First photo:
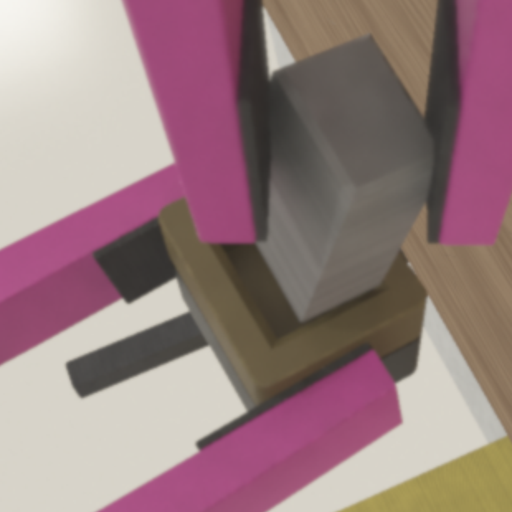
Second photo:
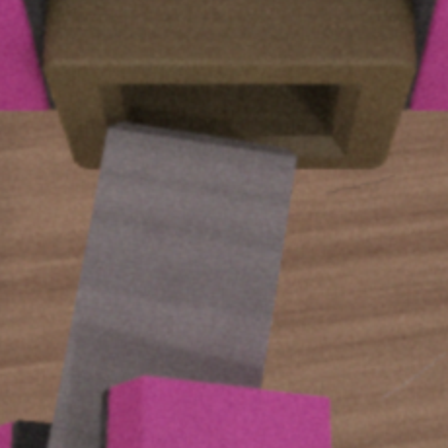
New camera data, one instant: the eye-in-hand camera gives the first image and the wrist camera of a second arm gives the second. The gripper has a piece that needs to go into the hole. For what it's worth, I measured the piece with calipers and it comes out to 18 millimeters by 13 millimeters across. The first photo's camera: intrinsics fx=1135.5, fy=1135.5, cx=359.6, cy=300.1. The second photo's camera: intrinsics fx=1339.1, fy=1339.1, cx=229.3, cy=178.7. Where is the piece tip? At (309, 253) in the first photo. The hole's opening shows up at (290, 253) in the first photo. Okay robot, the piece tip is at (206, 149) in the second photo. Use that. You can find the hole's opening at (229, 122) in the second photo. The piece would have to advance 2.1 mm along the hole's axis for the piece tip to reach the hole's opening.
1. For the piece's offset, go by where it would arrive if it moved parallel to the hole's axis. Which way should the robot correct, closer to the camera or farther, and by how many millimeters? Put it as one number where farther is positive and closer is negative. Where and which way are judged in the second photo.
-2 mm
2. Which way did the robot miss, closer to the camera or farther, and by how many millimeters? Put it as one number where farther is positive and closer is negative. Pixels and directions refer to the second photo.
+2 mm
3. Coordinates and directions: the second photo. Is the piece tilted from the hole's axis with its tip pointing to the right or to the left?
Right
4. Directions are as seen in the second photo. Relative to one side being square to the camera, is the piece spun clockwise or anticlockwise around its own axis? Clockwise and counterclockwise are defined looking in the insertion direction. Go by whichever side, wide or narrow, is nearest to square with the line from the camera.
Anticlockwise
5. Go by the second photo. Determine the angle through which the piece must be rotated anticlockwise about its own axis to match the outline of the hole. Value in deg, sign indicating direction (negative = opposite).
0
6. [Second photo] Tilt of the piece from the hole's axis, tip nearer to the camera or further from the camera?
Nearer
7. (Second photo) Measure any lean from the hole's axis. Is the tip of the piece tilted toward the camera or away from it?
toward
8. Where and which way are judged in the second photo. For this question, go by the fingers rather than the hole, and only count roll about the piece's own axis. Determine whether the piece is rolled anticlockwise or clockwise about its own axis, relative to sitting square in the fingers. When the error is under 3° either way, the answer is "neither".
Anticlockwise
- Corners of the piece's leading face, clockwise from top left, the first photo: (249, 222), (315, 193), (369, 284), (302, 316)
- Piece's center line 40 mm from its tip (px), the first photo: (361, 113)
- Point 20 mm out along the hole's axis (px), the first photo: (283, 180)
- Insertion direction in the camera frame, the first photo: [-0.01, 0.44, 0.90]
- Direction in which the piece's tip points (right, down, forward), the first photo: [-0.19, 0.35, 0.92]
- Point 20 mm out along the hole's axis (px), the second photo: (229, 322)
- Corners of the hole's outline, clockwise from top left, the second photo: (116, 91), (343, 91), (330, 150), (128, 150)
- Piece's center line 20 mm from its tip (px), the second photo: (171, 349)
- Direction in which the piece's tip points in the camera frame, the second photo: [0.16, -0.96, 0.21]
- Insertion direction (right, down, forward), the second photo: [0.00, -0.95, 0.33]
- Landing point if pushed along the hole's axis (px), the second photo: (206, 129)
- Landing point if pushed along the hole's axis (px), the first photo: (309, 260)
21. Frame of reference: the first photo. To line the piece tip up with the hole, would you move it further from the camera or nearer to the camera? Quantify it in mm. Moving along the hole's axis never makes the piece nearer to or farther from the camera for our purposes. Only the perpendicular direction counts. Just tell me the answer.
Further, 1 mm
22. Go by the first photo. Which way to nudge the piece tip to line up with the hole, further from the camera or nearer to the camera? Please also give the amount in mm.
Further, 1 mm
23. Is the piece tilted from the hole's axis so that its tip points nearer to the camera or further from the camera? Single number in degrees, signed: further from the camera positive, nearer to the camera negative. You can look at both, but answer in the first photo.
+6
